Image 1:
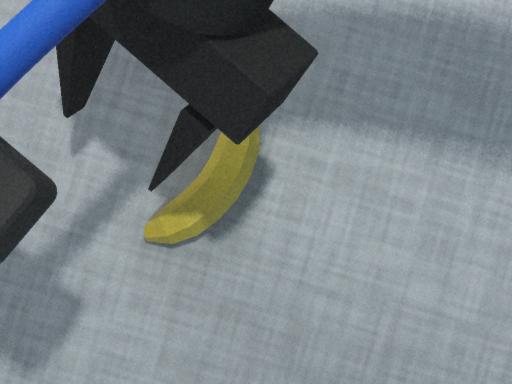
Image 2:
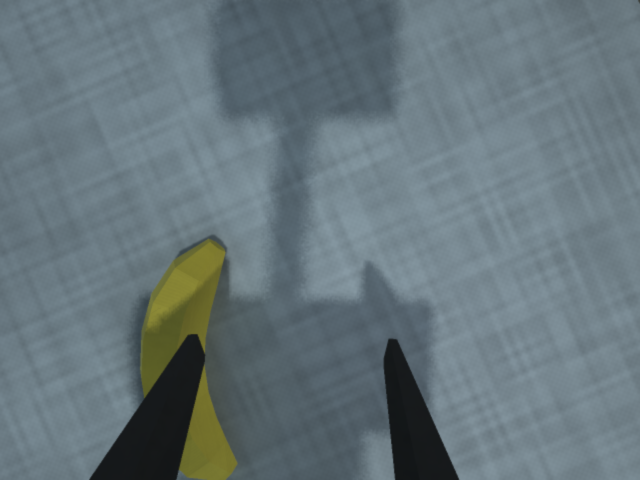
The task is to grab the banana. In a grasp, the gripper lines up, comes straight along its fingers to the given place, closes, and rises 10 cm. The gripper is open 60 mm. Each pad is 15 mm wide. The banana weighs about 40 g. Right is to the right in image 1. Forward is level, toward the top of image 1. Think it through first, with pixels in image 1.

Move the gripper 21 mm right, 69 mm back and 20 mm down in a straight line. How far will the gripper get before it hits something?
Path of the gripper's tip: (115, 147) to (157, 268)
Height above the table: 48 mm to 29 mm
Nothing is in the way.
Answer: All the way
